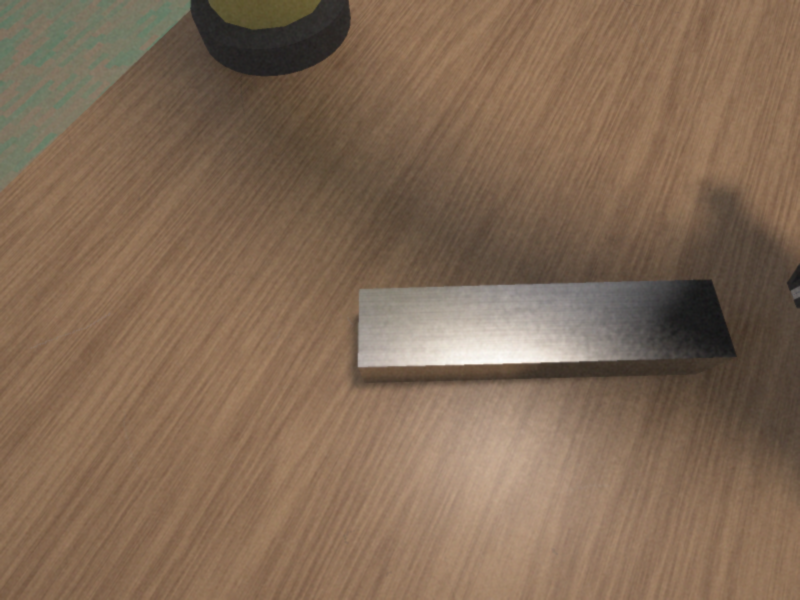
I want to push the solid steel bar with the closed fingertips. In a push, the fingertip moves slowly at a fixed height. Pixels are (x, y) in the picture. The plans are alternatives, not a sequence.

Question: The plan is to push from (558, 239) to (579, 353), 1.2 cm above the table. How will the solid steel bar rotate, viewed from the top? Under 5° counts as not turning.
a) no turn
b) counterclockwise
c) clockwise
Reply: c

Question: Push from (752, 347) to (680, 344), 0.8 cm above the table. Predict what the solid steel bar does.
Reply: It slides along with almost no turn.

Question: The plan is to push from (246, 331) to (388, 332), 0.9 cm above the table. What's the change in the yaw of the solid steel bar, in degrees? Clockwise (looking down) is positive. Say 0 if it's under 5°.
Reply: 0

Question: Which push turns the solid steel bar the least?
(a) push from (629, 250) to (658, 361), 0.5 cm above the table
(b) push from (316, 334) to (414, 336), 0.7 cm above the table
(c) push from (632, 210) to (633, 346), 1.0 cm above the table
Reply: (b)

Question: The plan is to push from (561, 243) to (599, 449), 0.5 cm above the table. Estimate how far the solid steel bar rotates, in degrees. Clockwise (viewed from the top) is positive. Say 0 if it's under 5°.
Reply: 53

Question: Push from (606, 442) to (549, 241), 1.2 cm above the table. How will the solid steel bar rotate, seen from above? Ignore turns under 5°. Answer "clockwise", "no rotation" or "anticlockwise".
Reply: anticlockwise
